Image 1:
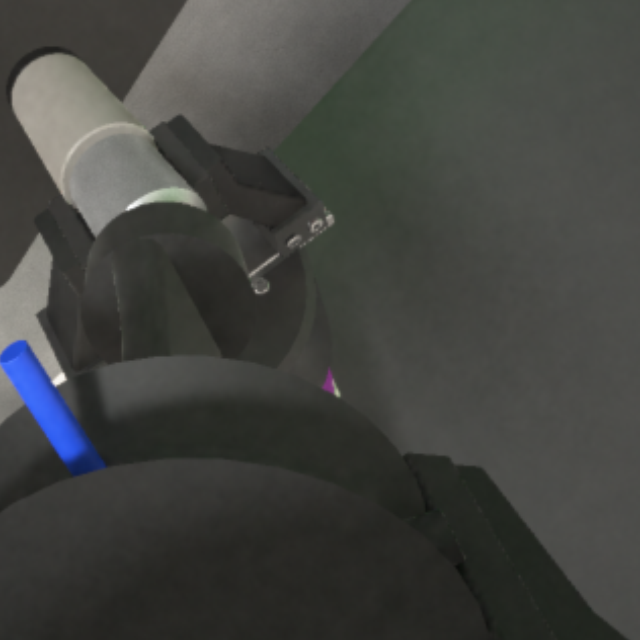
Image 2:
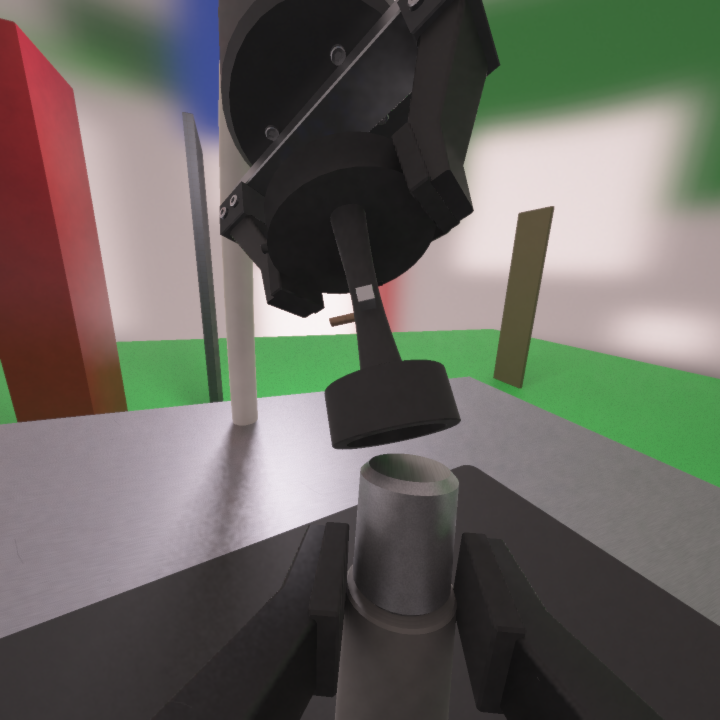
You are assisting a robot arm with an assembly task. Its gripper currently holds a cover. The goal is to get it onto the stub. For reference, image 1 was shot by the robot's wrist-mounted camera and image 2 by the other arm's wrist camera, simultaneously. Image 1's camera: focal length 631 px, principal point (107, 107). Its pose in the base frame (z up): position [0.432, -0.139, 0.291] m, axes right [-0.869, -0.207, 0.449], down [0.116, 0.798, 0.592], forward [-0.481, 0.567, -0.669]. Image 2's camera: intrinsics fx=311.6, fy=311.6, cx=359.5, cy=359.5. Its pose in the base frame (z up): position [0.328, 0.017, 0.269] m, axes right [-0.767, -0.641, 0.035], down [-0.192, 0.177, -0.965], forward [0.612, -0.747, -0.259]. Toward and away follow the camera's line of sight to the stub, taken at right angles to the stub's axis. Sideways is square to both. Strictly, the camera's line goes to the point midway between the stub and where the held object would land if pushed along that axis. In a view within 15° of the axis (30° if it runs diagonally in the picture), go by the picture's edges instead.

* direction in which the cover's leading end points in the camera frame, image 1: [0.05, -0.28, 0.96]
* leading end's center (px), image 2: (396, 436)
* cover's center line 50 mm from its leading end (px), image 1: (180, 483)
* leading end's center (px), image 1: (165, 272)
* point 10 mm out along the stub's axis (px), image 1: (186, 270)
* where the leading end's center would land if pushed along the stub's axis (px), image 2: (394, 464)
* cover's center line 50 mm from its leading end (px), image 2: (359, 270)
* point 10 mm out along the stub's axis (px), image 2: (412, 425)
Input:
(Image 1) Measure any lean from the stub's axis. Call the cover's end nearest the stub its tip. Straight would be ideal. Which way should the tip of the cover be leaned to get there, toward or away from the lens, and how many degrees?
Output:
Toward the lens, 22°
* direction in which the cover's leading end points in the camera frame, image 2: [0.18, 0.92, -0.36]
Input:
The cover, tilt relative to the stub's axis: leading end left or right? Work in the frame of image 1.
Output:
right
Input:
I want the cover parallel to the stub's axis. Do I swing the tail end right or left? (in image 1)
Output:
right
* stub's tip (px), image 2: (409, 466)
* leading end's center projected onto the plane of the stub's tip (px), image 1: (150, 251)
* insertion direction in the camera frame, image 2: [-0.08, 1.00, 0.01]
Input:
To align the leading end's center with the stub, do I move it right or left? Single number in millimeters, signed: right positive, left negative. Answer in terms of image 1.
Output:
3.7
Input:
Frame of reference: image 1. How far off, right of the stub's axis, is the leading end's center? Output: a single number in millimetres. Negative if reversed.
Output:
-3.7
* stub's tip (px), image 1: (163, 241)
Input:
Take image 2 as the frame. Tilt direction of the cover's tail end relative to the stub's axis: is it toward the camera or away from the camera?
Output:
away
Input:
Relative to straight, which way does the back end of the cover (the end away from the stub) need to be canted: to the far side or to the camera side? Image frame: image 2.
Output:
Camera side
